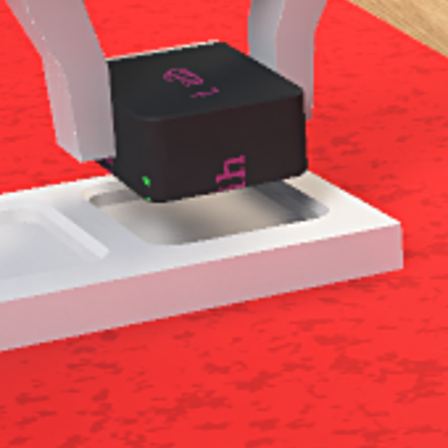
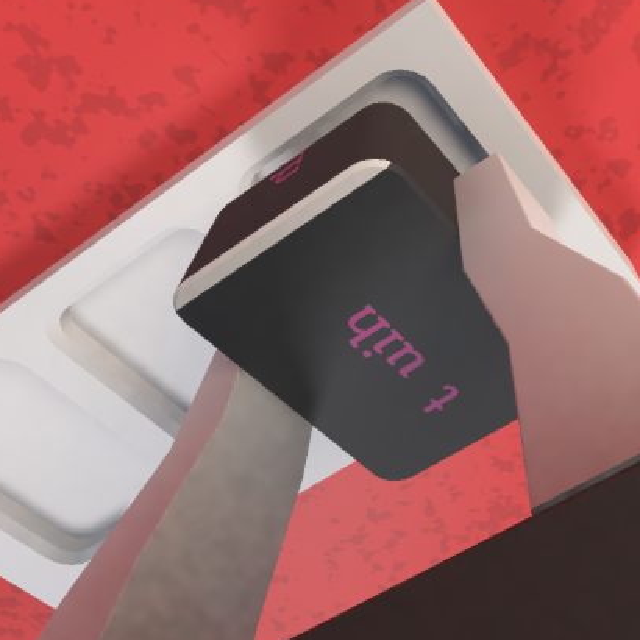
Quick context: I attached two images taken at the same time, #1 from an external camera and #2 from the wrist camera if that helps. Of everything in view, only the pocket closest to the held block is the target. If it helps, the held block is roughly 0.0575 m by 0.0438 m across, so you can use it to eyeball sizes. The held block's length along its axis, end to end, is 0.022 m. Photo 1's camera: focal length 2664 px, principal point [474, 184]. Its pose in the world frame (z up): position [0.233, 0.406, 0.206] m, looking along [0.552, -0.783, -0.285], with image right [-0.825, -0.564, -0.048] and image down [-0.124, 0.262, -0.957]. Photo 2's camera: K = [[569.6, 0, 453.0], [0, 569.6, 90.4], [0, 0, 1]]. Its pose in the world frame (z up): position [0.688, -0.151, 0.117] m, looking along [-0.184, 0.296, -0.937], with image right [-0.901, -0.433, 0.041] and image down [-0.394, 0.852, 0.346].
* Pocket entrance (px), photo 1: [202, 201]
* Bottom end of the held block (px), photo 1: [190, 159]
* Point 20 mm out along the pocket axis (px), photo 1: [196, 125]
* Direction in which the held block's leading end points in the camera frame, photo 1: [0.04, 0.95, 0.32]
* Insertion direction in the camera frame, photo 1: [0.05, 0.96, 0.29]
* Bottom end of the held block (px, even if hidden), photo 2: [392, 258]
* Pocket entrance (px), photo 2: [407, 229]
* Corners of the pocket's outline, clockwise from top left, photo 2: [234, 190], [406, 67], [565, 266], [407, 361]
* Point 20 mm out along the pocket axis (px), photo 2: [403, 292]
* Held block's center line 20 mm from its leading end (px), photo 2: [387, 337]
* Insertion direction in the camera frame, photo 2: [-0.04, -0.35, 0.94]
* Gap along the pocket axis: 0.0108 m
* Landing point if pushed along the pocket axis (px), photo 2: [395, 226]
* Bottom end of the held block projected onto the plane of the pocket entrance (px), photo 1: [193, 200]

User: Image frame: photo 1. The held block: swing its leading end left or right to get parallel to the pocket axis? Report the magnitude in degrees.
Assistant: 0°

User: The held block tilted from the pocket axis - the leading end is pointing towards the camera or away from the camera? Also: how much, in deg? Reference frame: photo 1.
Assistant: Away, 2°

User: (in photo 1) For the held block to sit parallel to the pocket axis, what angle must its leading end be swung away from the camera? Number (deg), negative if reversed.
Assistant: -2

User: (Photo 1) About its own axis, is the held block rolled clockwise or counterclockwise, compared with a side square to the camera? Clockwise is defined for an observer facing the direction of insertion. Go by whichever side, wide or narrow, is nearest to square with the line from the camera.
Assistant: Counterclockwise

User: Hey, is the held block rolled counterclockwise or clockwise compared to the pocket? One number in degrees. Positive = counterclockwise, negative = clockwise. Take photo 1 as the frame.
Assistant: 0

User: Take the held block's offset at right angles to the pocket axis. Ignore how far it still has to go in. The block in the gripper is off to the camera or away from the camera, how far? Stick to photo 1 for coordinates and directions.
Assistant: Away from the camera, 1.5 mm.

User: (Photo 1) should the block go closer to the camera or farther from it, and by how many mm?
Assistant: closer to the camera, 1.5 mm
